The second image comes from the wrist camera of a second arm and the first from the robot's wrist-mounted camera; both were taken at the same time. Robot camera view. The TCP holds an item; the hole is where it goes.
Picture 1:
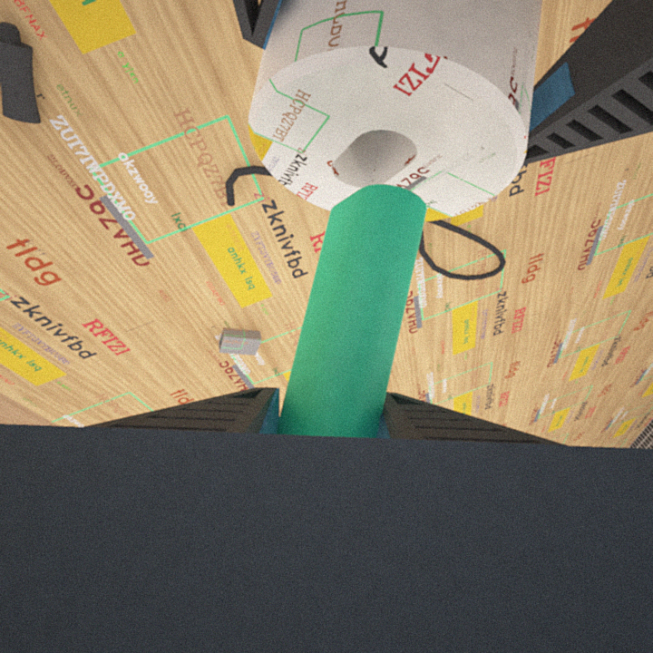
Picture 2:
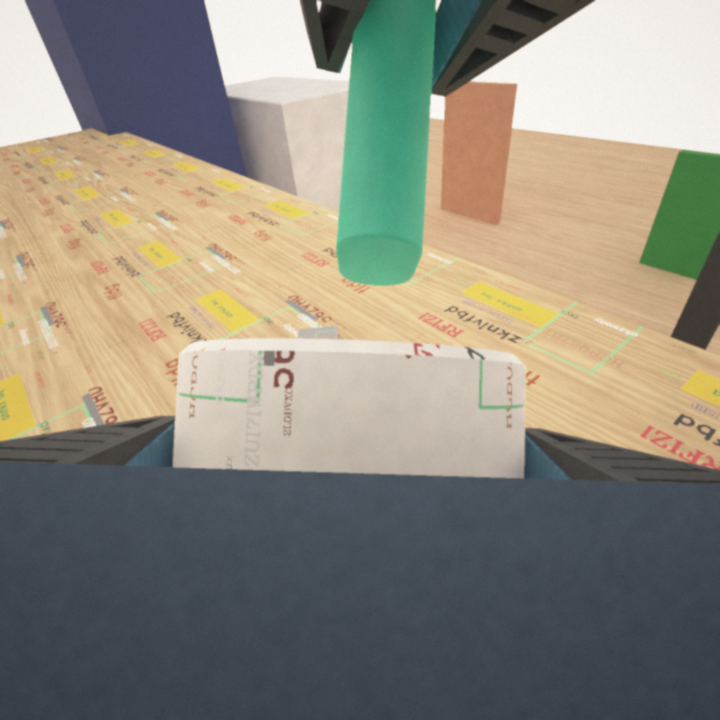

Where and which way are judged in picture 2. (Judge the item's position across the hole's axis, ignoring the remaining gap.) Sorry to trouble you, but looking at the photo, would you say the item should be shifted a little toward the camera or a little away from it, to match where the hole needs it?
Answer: away
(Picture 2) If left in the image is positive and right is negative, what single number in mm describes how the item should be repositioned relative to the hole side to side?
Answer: +1.5 mm
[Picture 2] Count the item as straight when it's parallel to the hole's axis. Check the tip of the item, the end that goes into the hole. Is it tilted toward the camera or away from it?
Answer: Toward the camera
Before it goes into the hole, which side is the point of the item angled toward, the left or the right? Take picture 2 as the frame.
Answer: It's angled toward the left.
